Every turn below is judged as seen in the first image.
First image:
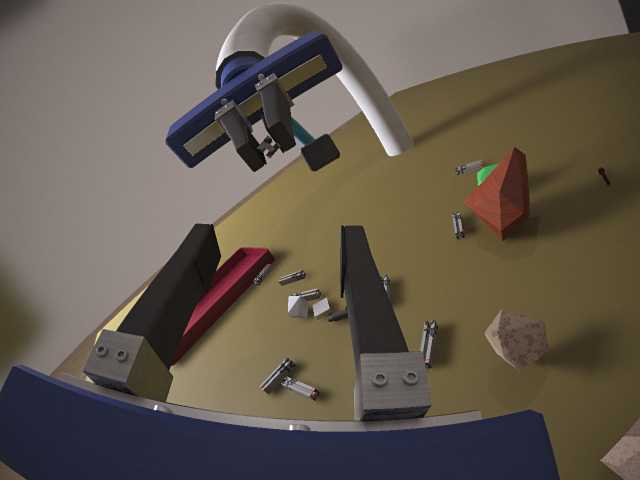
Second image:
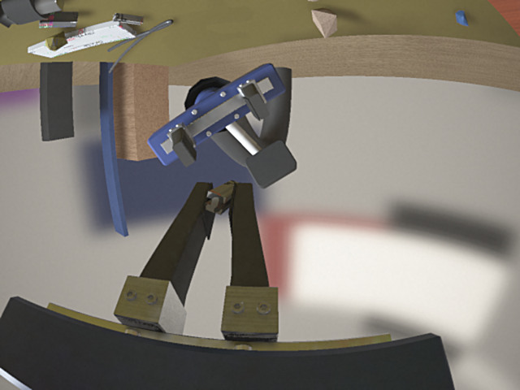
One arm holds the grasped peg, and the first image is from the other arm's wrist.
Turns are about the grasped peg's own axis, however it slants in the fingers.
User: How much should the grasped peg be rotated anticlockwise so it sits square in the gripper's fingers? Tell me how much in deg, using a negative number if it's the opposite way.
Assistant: -17.7
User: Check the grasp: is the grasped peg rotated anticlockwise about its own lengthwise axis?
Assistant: yes
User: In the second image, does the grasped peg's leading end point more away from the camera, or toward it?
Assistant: away
